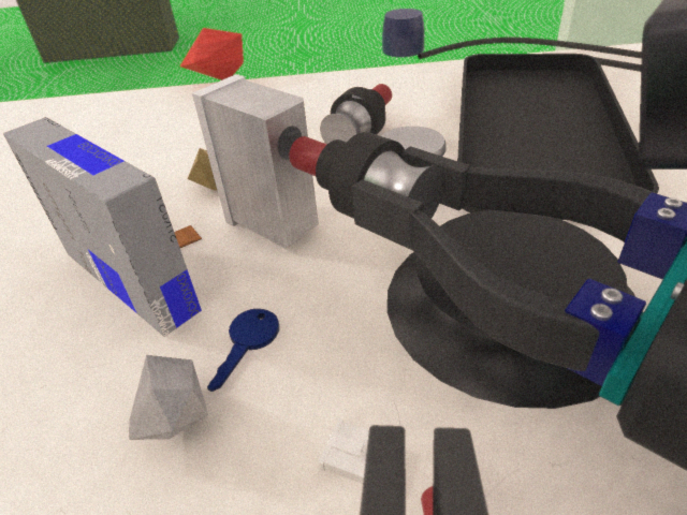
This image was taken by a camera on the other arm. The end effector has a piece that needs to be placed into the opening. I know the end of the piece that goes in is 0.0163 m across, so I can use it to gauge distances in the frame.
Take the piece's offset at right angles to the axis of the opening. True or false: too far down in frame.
True
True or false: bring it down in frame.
False
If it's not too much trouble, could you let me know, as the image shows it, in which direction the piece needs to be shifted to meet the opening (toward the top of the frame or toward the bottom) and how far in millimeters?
Toward the top of the frame, 2.4 mm
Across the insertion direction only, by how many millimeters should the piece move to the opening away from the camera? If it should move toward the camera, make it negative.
-1.8 mm
